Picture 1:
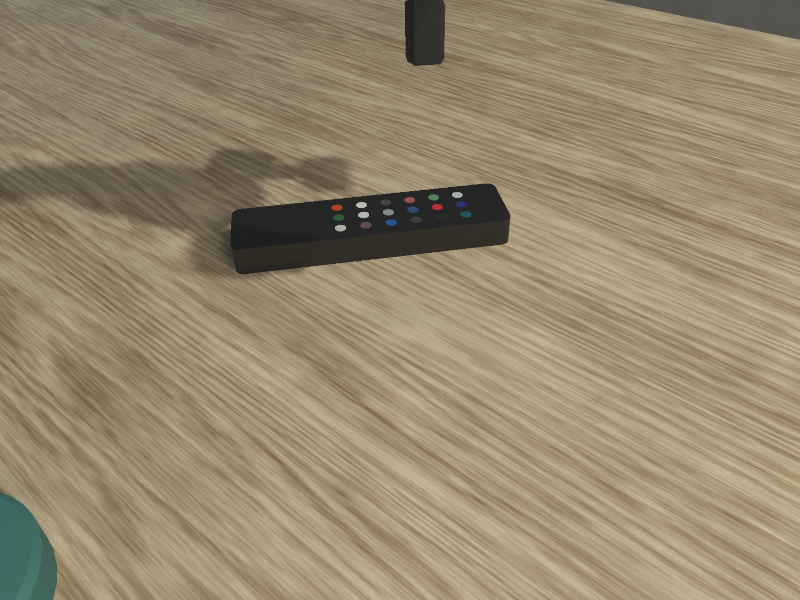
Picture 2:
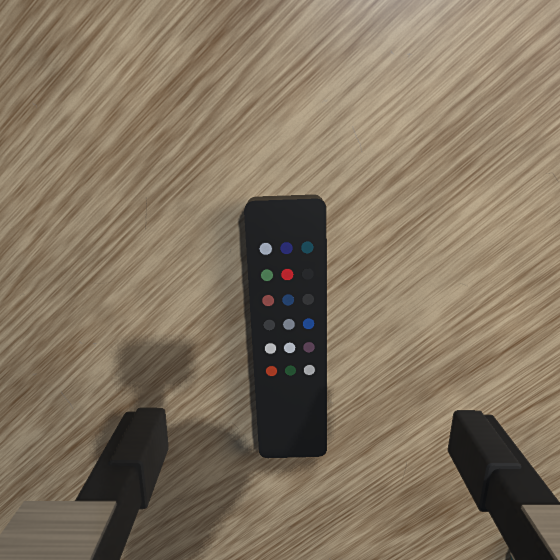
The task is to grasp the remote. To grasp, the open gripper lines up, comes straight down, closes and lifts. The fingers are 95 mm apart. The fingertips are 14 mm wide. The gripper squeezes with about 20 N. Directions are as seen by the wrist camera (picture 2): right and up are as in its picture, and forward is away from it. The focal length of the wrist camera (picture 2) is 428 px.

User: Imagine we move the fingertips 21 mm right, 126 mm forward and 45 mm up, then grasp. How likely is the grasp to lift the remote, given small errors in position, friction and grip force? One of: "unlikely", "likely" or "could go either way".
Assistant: could go either way

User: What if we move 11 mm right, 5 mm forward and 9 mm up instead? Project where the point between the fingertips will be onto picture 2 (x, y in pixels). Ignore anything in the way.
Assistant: [339, 399]

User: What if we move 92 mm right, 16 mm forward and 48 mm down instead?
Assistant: [550, 542]

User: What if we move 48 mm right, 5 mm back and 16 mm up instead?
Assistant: [457, 387]

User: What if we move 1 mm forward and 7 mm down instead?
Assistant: [307, 450]

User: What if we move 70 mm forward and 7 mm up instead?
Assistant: [299, 367]

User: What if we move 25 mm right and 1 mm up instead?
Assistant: [382, 427]

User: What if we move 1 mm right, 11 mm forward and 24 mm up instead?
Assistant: [309, 353]

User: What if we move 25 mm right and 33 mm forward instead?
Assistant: [363, 402]
